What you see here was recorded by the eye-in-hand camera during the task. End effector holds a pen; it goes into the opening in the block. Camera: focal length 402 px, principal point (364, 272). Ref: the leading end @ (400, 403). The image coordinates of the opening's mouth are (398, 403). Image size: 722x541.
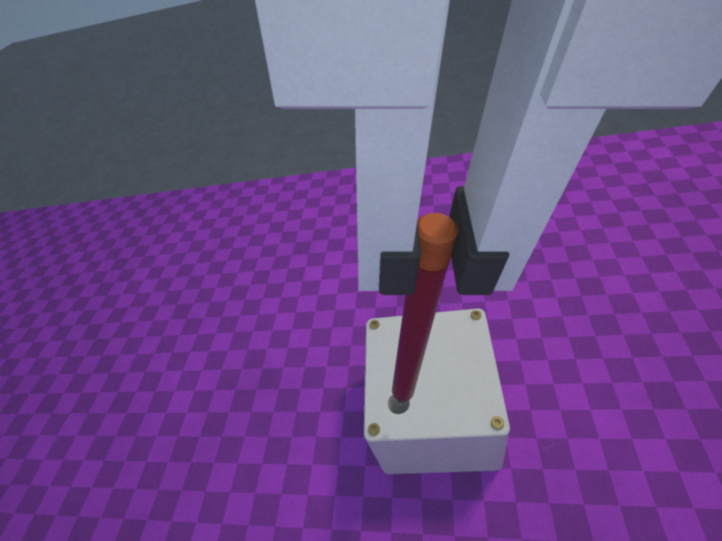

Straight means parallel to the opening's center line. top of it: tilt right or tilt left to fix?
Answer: left

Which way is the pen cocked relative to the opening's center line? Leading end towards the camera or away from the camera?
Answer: Away

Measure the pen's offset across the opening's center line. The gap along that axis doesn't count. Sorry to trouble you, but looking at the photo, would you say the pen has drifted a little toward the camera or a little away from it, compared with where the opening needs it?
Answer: toward

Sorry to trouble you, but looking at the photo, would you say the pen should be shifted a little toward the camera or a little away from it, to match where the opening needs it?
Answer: away

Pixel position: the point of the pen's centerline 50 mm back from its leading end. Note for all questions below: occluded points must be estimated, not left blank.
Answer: (409, 358)

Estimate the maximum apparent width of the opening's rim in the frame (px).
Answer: 22 px

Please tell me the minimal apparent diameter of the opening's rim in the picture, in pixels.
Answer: 21 px

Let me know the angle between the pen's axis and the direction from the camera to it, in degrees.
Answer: 20°

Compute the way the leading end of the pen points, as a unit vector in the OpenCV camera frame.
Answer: [0.00, 0.60, 0.80]

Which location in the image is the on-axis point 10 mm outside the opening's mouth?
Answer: (395, 394)

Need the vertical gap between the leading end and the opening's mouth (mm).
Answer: 18.4 mm

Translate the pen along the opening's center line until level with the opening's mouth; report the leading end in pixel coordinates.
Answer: (404, 418)

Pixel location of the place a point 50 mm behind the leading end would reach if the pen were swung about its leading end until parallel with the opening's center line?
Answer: (383, 350)

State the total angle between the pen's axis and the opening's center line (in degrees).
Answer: 12°
